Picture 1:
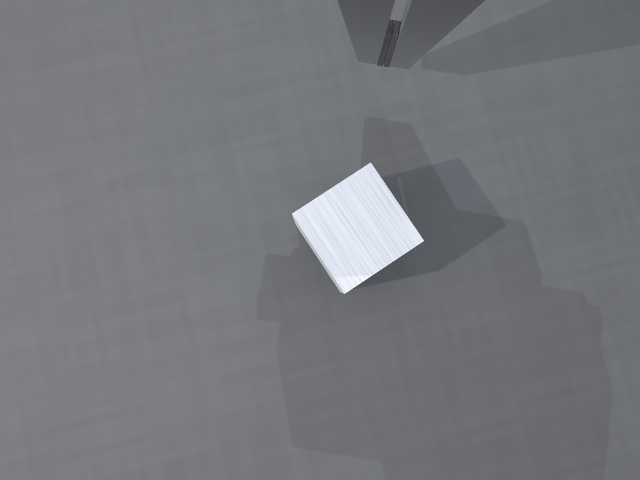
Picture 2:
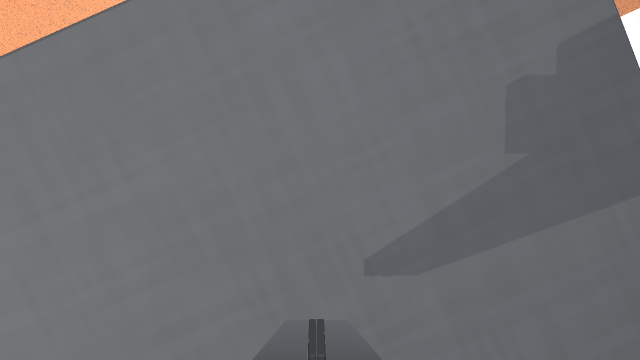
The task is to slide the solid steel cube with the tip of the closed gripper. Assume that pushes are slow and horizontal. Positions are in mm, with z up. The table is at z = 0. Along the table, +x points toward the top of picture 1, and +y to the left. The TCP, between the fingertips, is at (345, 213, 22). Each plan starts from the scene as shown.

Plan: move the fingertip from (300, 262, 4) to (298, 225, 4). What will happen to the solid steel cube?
It slides, and turns clockwise by about 30° (seen from above).

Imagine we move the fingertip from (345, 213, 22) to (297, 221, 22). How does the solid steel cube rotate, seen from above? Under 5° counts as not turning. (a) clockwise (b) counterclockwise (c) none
c
